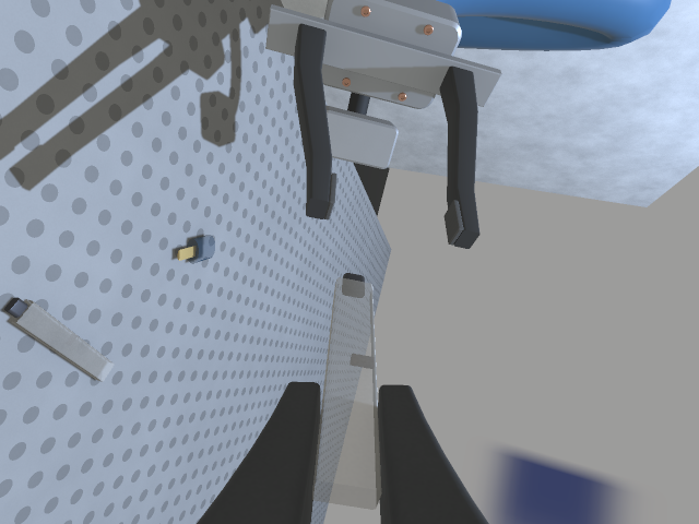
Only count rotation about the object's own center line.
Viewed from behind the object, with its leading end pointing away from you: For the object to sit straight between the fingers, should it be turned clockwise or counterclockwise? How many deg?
counterclockwise, 10.3 degrees

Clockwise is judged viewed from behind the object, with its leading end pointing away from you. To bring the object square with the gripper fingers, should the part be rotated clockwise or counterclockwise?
counterclockwise

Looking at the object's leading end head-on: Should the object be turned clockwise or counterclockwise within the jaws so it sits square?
clockwise
